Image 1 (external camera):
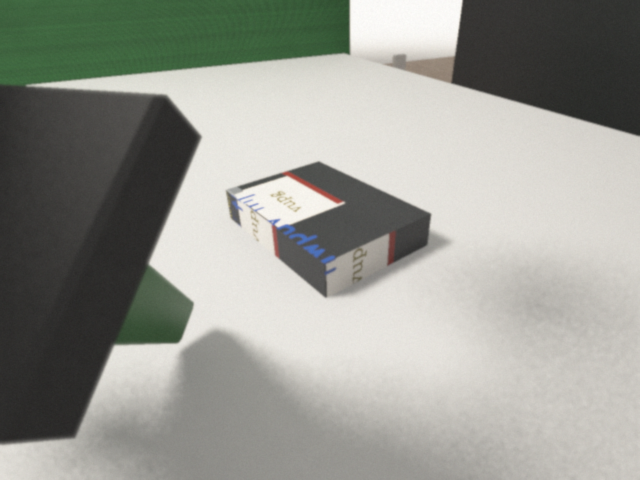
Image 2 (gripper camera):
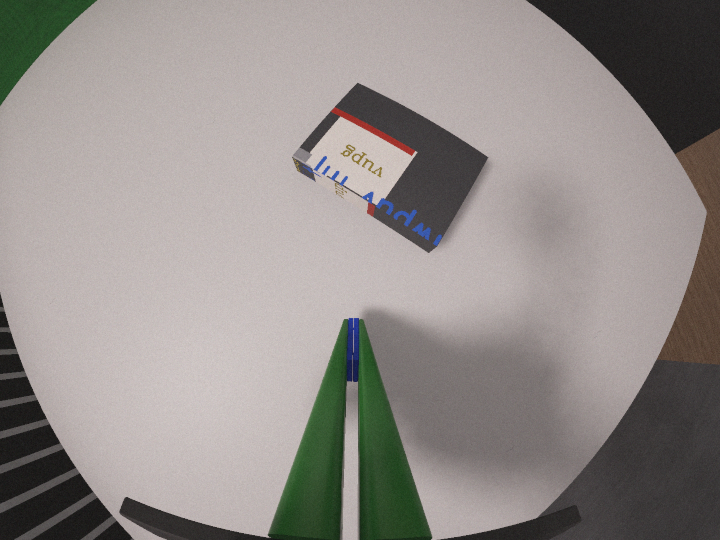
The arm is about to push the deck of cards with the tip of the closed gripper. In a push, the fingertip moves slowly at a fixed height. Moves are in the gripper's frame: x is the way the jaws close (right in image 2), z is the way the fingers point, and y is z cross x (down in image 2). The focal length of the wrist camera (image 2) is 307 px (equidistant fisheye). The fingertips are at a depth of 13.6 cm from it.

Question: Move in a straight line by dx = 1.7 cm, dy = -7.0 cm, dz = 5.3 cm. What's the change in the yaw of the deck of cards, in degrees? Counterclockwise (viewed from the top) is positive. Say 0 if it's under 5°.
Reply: 0

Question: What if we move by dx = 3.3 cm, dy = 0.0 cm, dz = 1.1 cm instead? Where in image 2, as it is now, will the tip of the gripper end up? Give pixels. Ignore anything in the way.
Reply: (421, 314)

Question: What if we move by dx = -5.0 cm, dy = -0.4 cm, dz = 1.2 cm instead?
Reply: (252, 302)

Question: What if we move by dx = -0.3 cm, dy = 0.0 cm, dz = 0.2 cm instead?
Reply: (345, 326)
